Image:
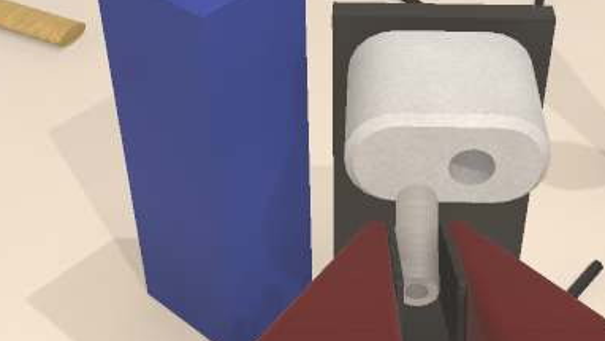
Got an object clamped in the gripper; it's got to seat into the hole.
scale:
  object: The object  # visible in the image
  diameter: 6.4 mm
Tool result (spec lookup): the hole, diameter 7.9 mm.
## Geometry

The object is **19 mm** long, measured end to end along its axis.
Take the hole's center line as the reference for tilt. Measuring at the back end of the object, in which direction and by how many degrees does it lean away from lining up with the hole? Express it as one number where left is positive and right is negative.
+2°

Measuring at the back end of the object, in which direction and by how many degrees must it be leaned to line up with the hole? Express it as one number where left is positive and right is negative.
-2°
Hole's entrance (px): (471, 167)
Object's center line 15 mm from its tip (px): (416, 270)
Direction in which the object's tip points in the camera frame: [0.06, -0.61, 0.79]
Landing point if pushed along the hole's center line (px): (414, 150)

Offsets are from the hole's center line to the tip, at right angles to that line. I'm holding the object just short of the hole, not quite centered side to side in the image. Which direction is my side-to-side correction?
Rightward.

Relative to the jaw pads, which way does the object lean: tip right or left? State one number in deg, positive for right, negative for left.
4
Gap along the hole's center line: 12 mm

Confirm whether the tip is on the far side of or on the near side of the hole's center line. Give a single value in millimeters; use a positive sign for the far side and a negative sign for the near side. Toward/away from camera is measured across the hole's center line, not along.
-5
